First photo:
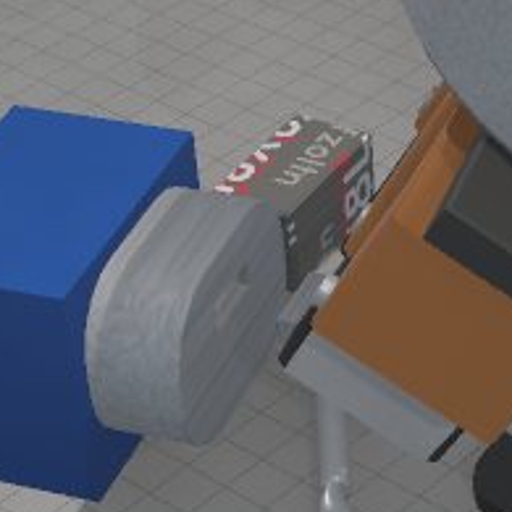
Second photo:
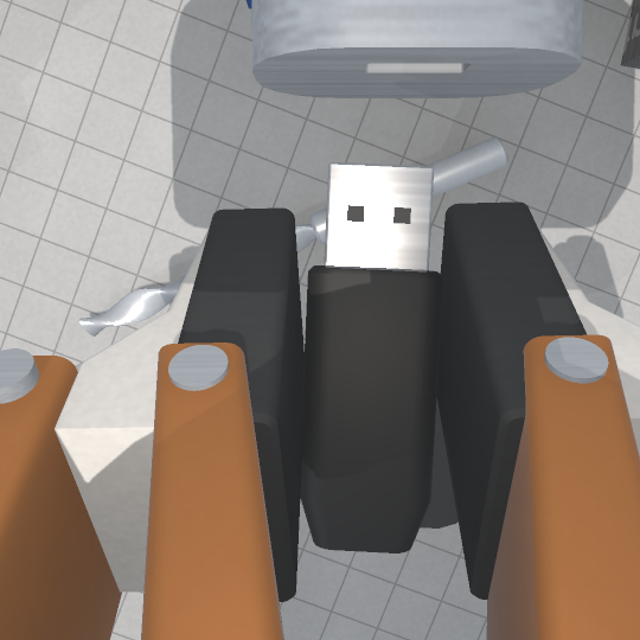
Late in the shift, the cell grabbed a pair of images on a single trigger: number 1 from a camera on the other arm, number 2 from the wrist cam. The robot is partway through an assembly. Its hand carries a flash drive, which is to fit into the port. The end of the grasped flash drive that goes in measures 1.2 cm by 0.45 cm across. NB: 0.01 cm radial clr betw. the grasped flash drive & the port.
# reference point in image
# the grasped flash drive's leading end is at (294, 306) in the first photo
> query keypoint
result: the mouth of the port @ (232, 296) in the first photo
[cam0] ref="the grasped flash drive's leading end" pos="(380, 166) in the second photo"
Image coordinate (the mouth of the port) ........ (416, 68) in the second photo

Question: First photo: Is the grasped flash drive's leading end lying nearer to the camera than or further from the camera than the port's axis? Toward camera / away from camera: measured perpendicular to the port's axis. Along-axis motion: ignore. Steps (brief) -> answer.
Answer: The first photo: tip at (294, 306), port at (232, 296)
The second photo: tip at (380, 166), port at (416, 68)
Let g be the gap along the axis, d the offset away from the first photo's camera, and s the offset downward in the first photo
s ≈ -0.1 mm
In the first photo it looks 9.0 mm out along the axis: 0.93 g + 0.36 d = 9.0
In the second photo it looks -4.1 mm across the axis (right is positive): 0.69 d - 0.72 s = -4.1
Solving: g = 12.0 mm, d = -6.0 mm
=> Nearer
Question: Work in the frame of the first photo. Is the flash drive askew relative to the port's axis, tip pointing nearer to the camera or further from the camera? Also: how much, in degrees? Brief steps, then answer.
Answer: Tip at (294, 306)
10 mm back along its center line: (357, 318)
If it were straight, that would be at (359, 318)
The difference has a component of 1.0 px nearer to the camera
At about 2.14 px/mm, that's 1.0 / 2.14 = 0.5 mm
Its back end leans asin(0.5 / 10) = 3° that way, so its tip points further from the camera
=> 3 deg further
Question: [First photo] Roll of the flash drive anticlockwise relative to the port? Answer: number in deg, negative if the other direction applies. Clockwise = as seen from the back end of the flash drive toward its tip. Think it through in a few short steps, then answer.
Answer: Across its tip, its midline runs from (292, 294) to (295, 319)
Matched to the port, that would run from (292, 293) to (295, 319)
So it's rolled about 2° anticlockwise
=> 2
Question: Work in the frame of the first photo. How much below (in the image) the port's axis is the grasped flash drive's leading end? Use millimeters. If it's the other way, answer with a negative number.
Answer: -0.1
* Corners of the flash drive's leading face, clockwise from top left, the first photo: (309, 270), (312, 295), (278, 343), (275, 318)
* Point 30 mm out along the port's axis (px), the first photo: (422, 330)
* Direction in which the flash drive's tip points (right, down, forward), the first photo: [-0.91, -0.22, 0.35]
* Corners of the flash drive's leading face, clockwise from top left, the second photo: (328, 161), (434, 166), (429, 170), (329, 166)
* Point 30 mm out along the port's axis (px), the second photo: (414, 314)
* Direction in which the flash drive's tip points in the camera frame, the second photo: [0.05, -1.00, -0.05]
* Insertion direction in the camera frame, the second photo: [0.00, -1.00, -0.07]
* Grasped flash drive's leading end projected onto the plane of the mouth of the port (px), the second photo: (380, 60)
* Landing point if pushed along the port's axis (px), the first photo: (217, 293)
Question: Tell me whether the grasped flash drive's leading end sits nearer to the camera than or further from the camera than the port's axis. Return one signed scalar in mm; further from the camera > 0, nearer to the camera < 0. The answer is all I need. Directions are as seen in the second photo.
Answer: -4.3
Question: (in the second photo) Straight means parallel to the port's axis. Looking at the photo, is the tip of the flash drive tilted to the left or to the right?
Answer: To the right.
